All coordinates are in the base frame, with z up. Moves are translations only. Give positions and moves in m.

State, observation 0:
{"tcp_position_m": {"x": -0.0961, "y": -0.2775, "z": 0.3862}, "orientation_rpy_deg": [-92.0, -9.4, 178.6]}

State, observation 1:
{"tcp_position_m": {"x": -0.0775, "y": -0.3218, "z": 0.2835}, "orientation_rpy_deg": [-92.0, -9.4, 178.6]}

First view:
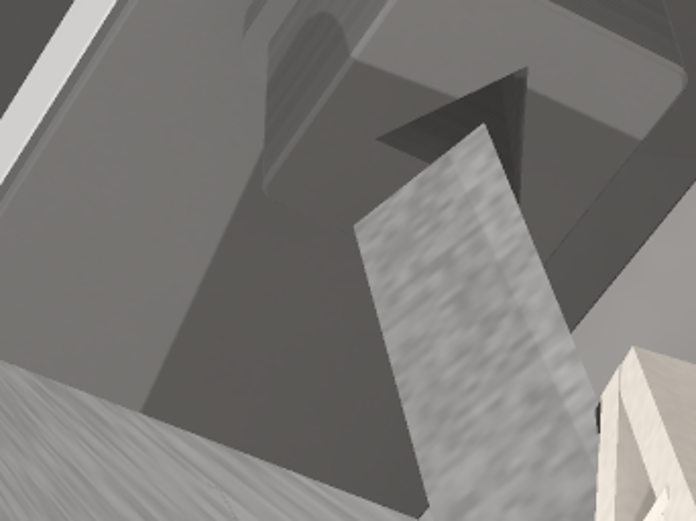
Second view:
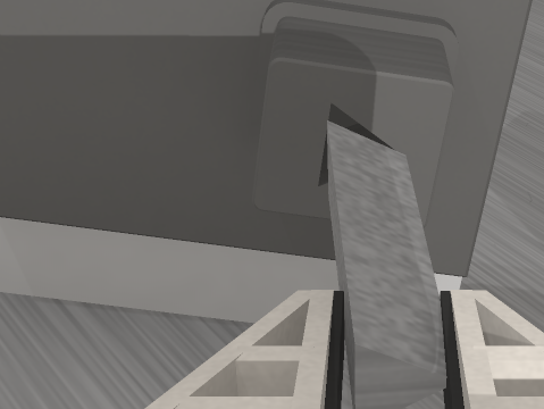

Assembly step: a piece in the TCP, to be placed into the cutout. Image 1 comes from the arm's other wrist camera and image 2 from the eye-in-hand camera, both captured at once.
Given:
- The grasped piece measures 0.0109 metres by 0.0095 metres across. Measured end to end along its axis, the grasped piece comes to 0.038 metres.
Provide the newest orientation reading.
[-92.0, -9.4, 178.6]
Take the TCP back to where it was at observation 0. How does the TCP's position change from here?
{"x": -0.0186, "y": 0.0443, "z": 0.1027}
